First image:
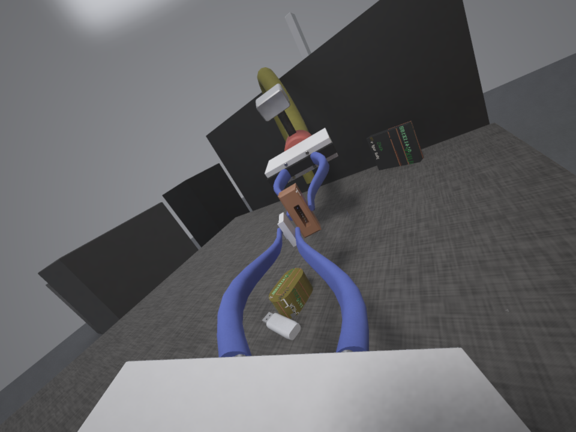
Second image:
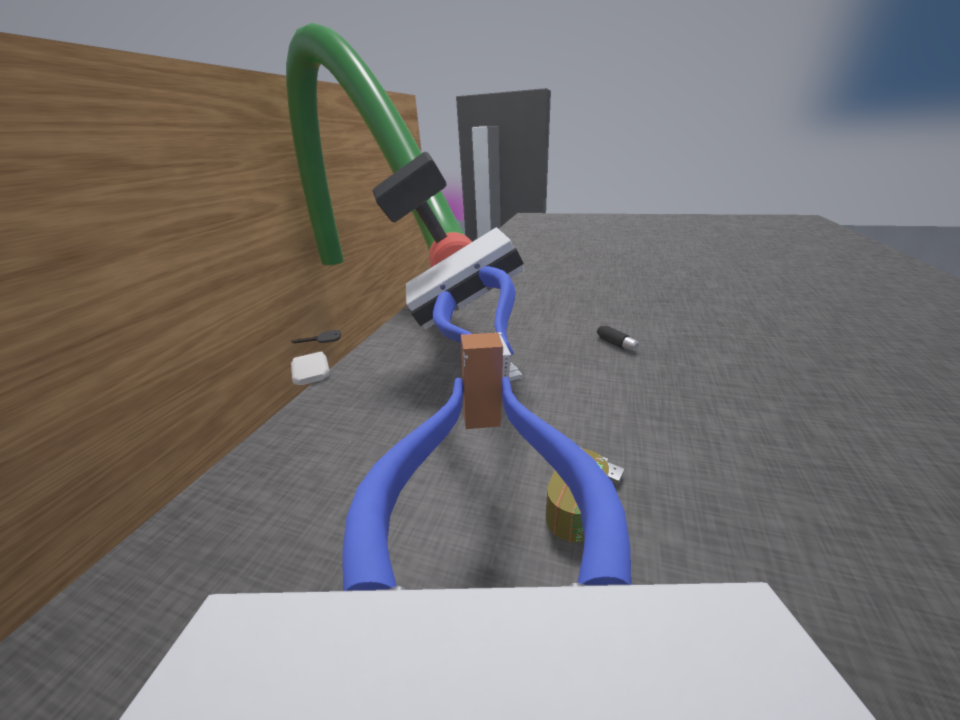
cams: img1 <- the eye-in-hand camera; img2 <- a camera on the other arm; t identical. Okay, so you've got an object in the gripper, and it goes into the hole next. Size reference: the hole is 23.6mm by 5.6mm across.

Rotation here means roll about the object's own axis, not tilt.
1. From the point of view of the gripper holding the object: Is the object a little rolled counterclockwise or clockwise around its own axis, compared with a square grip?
Counterclockwise
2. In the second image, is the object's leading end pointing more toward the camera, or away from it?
Toward
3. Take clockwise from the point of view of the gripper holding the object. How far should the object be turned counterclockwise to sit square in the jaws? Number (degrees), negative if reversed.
-30
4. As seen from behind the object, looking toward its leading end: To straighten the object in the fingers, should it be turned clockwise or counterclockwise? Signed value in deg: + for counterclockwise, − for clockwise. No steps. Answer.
-30
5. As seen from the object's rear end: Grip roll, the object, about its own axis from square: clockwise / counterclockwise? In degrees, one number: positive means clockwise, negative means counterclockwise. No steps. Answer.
-30
